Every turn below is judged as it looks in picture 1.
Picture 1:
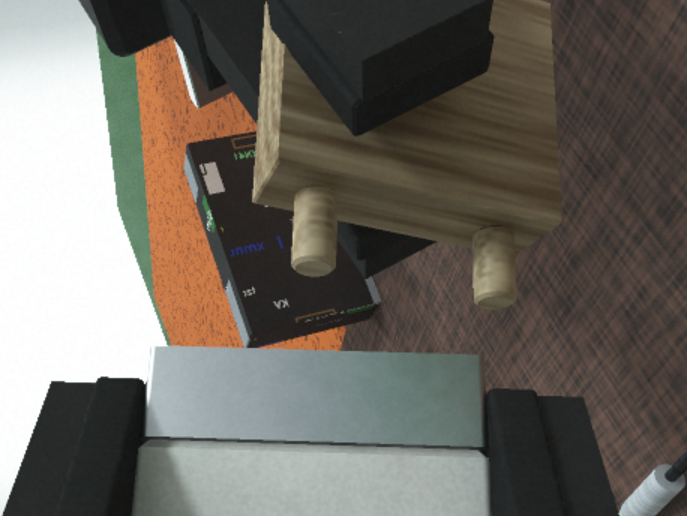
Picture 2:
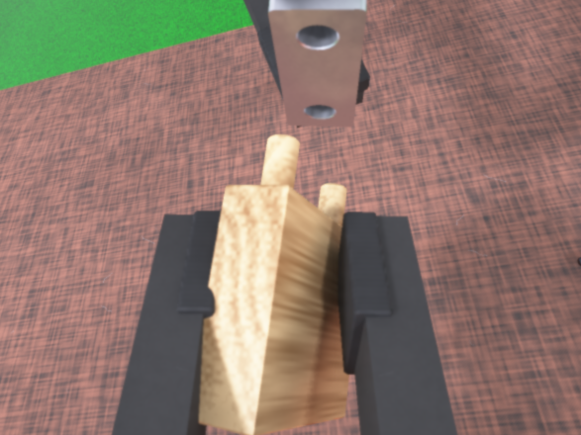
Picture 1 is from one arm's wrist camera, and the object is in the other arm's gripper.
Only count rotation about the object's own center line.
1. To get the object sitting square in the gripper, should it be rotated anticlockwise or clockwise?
Anticlockwise
